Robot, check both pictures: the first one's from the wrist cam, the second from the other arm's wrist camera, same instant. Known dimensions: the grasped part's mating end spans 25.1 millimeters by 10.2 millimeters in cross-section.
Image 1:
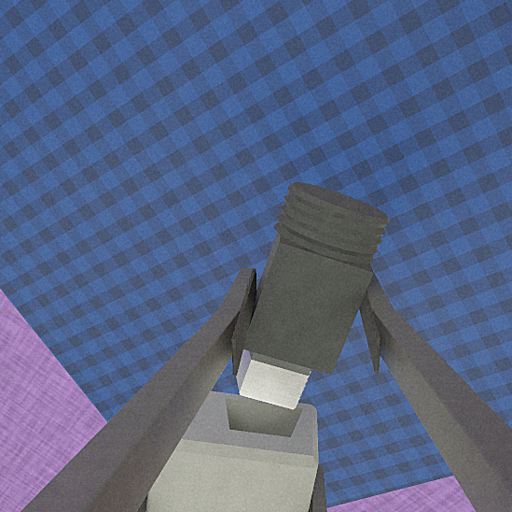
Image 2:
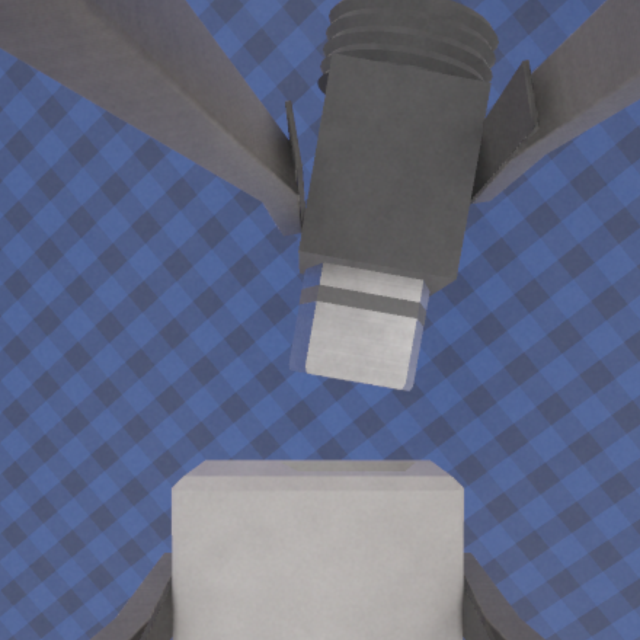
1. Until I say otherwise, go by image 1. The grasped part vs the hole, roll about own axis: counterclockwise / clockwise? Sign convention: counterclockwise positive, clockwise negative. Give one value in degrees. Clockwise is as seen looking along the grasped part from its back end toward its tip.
1

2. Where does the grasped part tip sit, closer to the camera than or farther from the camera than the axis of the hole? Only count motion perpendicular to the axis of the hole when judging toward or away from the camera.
Closer

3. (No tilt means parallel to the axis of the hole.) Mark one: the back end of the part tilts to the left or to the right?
right

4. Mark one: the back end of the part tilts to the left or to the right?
right
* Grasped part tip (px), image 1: (267, 390)
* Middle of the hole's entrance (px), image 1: (262, 417)
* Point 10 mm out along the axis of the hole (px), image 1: (266, 393)
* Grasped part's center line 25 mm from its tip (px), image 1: (292, 325)
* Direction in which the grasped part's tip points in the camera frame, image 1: [-0.34, 0.92, 0.18]
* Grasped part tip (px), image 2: (352, 381)
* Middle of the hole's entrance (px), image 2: (349, 466)
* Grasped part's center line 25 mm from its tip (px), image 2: (374, 251)
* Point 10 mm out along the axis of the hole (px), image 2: (349, 417)
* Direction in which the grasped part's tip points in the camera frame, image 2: [-0.17, 0.99, 0.02]
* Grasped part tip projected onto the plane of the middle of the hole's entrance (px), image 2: (352, 471)
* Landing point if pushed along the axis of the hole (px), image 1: (260, 435)

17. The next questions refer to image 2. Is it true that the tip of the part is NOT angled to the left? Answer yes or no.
no
